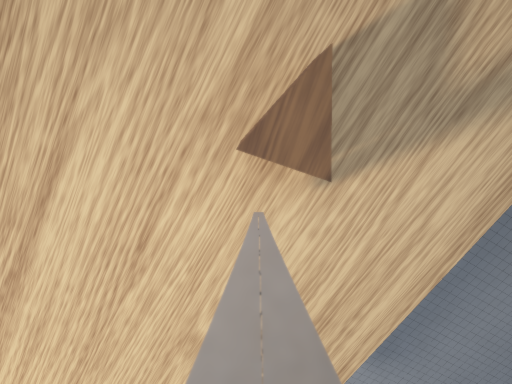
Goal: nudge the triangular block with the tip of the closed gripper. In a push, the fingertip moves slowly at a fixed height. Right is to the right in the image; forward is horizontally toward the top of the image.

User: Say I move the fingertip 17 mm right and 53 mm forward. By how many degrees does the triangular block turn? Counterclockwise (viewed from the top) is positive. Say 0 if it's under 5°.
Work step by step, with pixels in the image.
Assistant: The push goes from (258, 220) to (287, 142).
In the image, it goes mostly up.
The center of mass is at (293, 126).
The push's line passes through the center of mass.
Pushing up, through the center of mass, slides it with almost no turn.
Answer: 0

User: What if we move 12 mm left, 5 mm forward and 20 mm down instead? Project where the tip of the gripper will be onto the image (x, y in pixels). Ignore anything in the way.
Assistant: (241, 204)

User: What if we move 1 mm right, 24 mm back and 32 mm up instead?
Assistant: (260, 280)

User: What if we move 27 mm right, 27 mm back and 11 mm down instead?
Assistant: (294, 247)

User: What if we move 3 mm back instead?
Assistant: (258, 224)
